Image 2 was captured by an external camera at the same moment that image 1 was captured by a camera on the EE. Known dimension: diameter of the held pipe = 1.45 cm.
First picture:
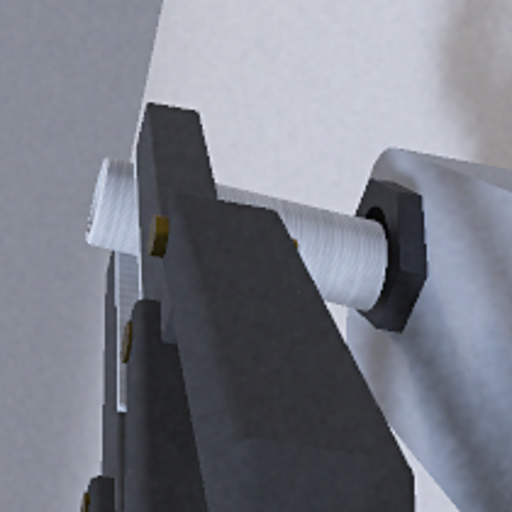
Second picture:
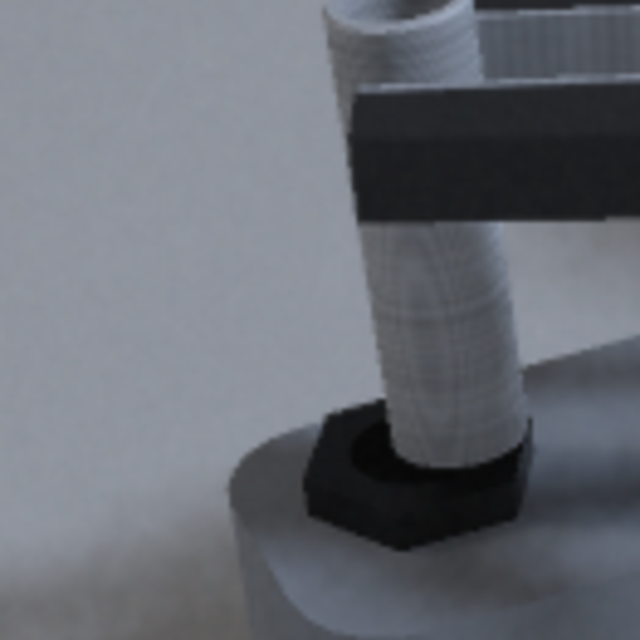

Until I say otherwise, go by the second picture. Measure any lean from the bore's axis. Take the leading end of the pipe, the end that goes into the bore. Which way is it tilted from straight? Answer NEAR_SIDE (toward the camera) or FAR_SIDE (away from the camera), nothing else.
NEAR_SIDE
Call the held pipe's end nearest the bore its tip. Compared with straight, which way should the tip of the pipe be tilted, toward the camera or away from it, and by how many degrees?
Away from the camera, 2°
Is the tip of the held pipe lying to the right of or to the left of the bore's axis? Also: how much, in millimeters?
5 mm right
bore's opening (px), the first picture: [372, 249]
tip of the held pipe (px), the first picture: [369, 265]
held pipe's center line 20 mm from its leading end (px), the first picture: [254, 237]
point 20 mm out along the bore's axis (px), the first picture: [260, 228]
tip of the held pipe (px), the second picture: [460, 432]
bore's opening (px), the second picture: [418, 447]
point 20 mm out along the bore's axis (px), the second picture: [398, 280]
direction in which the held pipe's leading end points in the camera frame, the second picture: [0.11, 0.81, 0.58]
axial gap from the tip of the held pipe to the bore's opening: 2 mm
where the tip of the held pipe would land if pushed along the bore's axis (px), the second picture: [461, 445]
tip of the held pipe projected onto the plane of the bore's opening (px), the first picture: [379, 267]
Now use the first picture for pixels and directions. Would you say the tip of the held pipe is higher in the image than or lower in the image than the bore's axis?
lower
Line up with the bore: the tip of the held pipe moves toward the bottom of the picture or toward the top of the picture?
up
